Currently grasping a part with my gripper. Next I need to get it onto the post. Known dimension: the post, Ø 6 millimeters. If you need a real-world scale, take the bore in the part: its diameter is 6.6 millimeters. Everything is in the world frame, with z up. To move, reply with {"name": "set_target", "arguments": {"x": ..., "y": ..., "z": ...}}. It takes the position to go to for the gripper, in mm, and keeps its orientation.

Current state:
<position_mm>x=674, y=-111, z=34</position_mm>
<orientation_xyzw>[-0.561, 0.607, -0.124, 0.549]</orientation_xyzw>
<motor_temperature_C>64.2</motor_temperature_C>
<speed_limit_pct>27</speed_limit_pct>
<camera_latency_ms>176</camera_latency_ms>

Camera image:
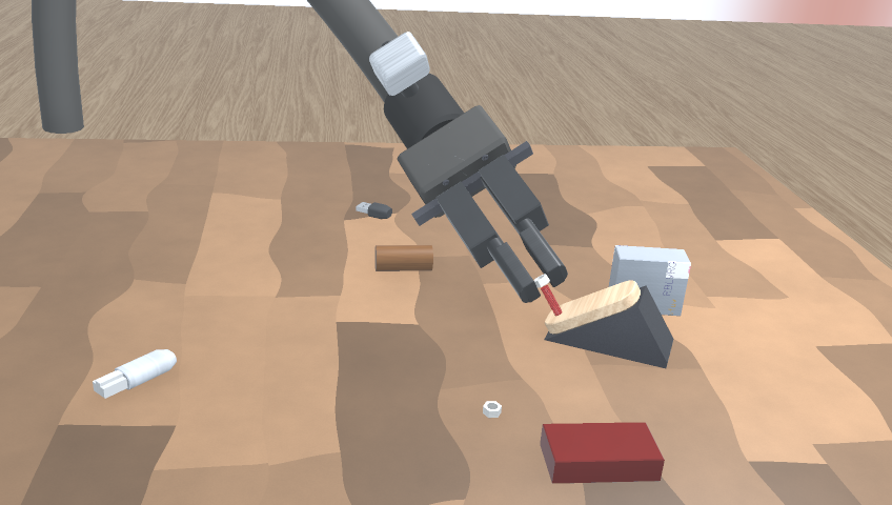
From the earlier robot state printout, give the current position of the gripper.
x=674, y=-111, z=34
